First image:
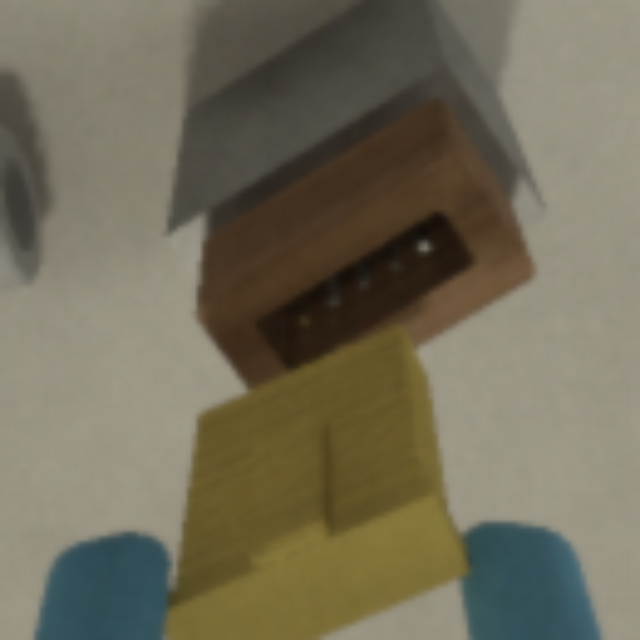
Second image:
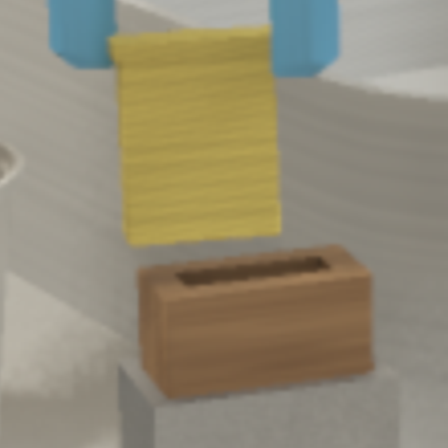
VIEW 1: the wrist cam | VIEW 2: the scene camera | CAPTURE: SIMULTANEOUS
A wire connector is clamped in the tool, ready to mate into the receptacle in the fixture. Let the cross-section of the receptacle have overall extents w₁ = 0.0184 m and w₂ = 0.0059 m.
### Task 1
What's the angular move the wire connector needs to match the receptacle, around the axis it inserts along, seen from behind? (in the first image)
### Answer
7.3 degrees counterclockwise

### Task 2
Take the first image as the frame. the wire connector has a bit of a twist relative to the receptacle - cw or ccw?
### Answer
cw

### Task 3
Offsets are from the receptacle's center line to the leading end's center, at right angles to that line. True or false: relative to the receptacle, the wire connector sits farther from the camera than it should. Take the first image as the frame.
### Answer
True

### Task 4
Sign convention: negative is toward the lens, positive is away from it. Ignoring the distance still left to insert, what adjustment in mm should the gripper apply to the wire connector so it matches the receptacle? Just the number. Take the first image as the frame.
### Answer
-5

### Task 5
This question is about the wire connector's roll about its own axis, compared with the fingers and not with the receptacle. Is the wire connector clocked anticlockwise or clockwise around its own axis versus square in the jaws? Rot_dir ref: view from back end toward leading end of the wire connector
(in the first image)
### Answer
anticlockwise

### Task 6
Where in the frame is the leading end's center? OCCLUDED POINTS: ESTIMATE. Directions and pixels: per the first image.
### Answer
[313, 396]

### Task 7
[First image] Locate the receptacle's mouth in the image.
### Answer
[365, 293]

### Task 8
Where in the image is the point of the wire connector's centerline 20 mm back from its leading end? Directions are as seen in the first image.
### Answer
[313, 555]

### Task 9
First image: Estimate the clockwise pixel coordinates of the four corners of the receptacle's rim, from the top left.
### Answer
[252, 322], [441, 207], [478, 263], [291, 376]

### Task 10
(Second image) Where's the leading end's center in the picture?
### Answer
[202, 235]

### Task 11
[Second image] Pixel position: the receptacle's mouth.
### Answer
[253, 271]

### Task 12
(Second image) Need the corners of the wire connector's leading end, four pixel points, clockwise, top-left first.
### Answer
[122, 236], [274, 224], [281, 235], [128, 247]

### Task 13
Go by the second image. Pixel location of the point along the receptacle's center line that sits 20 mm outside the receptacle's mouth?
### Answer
[249, 108]

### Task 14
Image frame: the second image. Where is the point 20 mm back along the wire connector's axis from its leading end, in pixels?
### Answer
[195, 68]

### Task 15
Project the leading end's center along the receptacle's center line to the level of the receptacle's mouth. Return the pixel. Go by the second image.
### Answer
[203, 283]

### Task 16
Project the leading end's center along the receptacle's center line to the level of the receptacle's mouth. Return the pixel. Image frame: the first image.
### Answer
[311, 356]
